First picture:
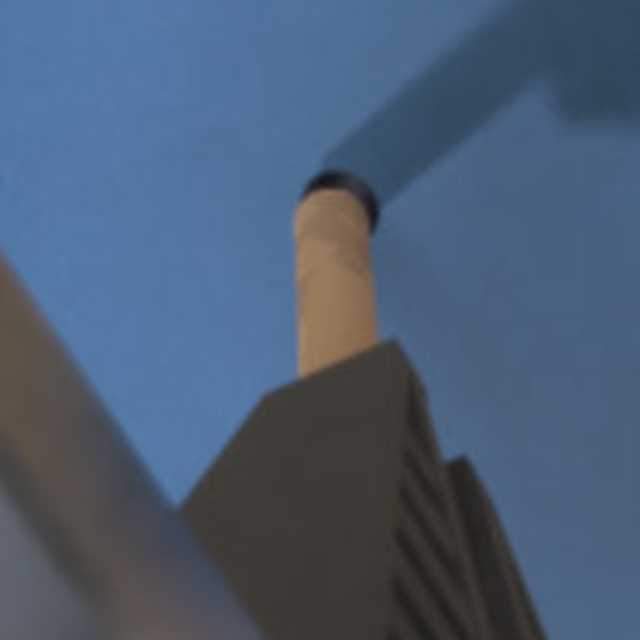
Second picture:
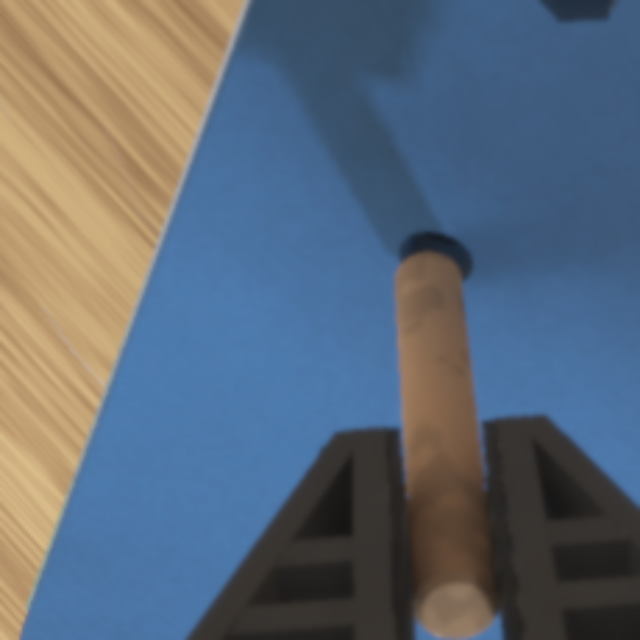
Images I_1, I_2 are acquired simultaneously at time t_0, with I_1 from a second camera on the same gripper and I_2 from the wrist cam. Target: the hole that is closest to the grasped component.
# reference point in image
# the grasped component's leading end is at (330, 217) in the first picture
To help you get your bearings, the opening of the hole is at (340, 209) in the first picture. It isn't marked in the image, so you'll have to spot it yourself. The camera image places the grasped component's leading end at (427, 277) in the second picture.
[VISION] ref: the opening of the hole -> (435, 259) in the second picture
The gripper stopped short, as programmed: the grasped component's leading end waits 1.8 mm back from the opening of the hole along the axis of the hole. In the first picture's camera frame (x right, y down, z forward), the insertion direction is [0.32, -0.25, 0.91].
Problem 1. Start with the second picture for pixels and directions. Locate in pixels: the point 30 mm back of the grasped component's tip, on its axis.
(454, 585)

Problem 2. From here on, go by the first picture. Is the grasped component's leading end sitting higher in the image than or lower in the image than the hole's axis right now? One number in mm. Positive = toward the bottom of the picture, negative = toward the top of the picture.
-0.2

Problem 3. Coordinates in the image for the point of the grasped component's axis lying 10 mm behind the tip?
(336, 310)

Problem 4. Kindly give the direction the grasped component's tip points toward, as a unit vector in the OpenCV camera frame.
[0.00, -0.40, 0.92]

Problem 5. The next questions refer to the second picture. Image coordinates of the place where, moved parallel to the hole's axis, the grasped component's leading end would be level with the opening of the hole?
(433, 258)

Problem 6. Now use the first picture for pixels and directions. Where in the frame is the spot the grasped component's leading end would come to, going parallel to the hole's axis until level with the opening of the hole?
(339, 206)

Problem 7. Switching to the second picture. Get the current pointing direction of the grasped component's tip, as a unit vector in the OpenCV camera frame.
[0.00, -0.40, 0.92]

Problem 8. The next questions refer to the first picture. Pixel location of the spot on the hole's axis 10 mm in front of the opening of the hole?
(289, 274)

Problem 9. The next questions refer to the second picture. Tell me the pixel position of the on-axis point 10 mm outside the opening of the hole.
(402, 371)

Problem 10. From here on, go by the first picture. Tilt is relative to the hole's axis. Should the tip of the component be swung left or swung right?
It should be swung right.

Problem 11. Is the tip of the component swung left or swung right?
It's swung left.

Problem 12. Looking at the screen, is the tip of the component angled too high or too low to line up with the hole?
Too high

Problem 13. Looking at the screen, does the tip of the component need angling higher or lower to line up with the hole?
Lower

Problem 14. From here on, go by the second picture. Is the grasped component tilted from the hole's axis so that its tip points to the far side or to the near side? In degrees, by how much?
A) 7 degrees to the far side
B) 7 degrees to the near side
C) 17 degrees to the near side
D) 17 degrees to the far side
D

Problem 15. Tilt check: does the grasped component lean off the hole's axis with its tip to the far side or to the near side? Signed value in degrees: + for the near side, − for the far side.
-17
